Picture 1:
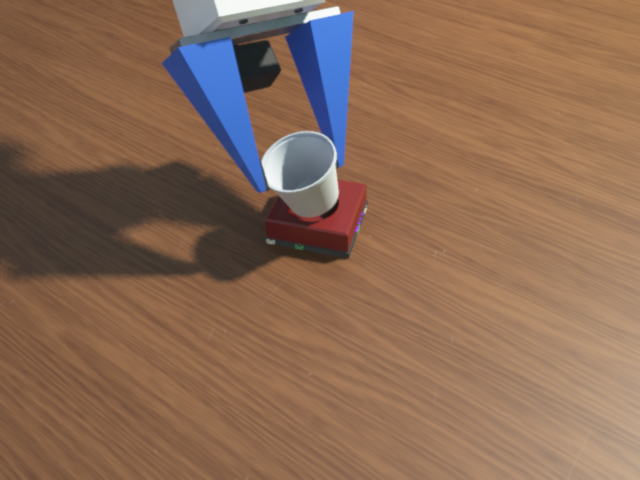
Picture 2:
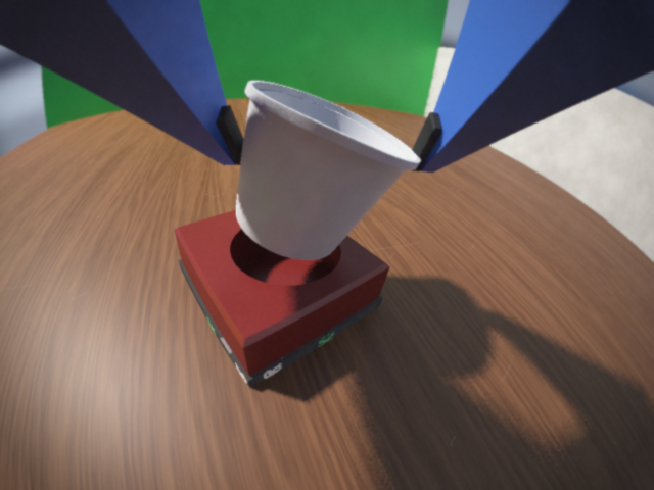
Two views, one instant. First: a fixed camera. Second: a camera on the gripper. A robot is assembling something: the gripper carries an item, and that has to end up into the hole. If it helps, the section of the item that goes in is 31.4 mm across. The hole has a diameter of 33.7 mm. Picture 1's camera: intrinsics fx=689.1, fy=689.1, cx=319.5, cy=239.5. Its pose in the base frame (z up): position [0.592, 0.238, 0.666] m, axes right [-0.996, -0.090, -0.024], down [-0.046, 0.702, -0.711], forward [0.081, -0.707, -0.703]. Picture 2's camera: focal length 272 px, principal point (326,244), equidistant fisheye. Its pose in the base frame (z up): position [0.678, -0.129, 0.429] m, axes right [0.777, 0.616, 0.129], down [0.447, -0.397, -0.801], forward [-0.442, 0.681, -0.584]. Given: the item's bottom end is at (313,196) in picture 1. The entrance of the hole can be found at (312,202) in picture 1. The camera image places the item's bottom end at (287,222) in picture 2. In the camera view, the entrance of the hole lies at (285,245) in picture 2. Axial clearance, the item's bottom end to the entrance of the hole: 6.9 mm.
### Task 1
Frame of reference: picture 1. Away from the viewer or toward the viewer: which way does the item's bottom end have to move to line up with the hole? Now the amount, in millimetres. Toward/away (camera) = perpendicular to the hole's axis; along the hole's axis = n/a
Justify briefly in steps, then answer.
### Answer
Picture 1: lower end at (313,196), hole at (312,202)
Picture 2: lower end at (287,222), hole at (285,245)
Let g be the gap along the axis, d the offset away from picture 1's camera, and s the offset to the right in picture 1
s ≈ 1.2 mm
In picture 1 it looks 3.8 mm out along the axis: 0.75 g + 0.66 d = 3.8
In picture 2 it looks 6.9 mm out along the axis: 0.8 g - 0.48 d + 0.36 s = 6.9
Solving: g = 6.9 mm, d = -2.0 mm
So: Away, 2.0 mm
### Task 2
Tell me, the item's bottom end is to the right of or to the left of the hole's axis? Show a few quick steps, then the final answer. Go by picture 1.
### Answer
Lower end at (313,196), hole at (312,202)
Gap along the axis ≈ 6.9 mm
Pushed straight in, it lands at (314,205)
Its miss has a component of 1.9 px to the right
Scale that way ≈ 1.61 px/mm
Offset = 1.9 / 1.61 = 1.2 mm
So: Right
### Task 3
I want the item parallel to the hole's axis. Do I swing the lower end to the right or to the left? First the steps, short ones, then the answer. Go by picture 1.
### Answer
Lower end at (313,196)
30 mm back along its center line: (299,165)
If it were straight, that would be at (312,157)
The difference has a component of 12.9 px to the left
At about 1.72 px/mm, that's 12.9 / 1.72 = 7.5 mm
Its tail end leans asin(7.5 / 30) = 14° that way, so its lower end points to the right
So: Left
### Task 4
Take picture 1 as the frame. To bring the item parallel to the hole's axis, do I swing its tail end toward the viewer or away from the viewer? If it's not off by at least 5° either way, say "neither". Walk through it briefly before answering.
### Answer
Lower end at (313,196)
30 mm back along its center line: (299,165)
If it were straight, that would be at (312,157)
The difference has a component of 4.9 px toward the viewer
At about 1.07 px/mm, that's 4.9 / 1.07 = 4.6 mm
Its tail end leans asin(4.6 / 30) = 9° that way, so its lower end points away from the viewer
So: Away
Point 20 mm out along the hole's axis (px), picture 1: (311,178)
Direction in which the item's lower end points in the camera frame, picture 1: [0.27, 0.56, 0.78]
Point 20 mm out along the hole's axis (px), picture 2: (289,184)
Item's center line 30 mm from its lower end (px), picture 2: (331,128)
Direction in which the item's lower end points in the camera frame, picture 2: [-0.42, 0.74, 0.53]
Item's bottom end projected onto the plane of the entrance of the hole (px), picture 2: (286,241)
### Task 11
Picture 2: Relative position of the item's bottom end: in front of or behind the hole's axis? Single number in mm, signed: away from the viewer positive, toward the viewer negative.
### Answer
2.3
